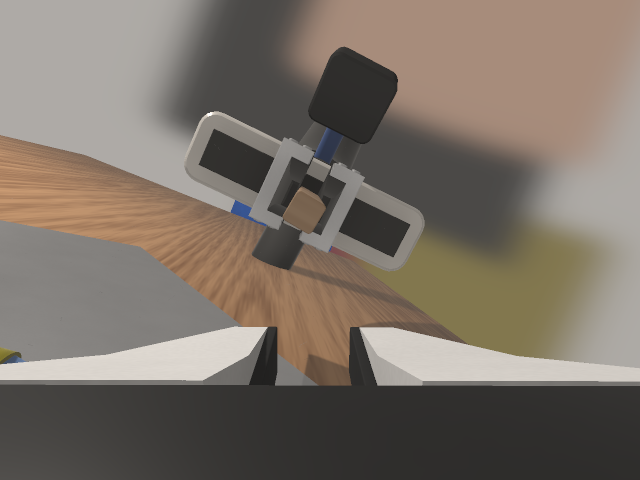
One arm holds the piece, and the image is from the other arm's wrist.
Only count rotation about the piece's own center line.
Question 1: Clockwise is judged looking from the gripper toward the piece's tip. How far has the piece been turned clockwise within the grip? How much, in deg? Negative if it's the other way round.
-5
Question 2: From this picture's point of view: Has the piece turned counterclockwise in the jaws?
No
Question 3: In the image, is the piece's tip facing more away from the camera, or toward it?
Toward
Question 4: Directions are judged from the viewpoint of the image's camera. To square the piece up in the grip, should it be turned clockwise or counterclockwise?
Counterclockwise
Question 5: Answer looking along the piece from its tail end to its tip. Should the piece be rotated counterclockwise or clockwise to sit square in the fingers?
Clockwise
